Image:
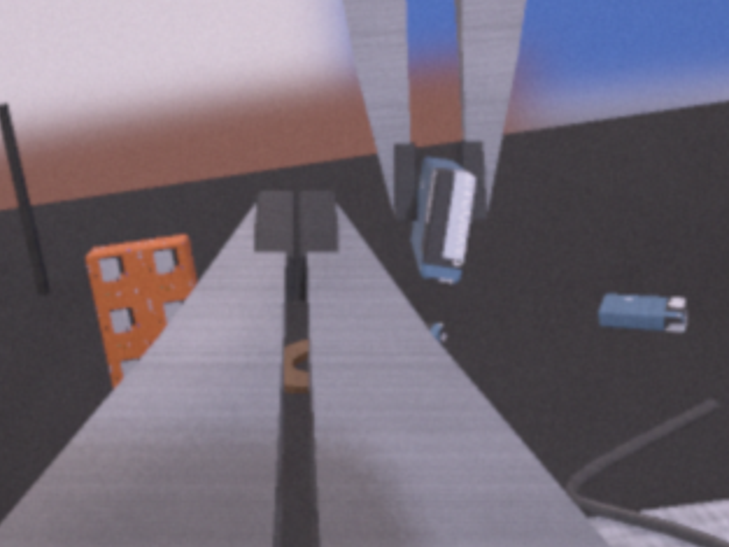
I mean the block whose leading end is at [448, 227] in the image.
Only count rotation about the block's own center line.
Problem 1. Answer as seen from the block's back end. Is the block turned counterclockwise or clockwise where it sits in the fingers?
counterclockwise

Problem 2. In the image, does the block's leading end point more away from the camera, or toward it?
toward
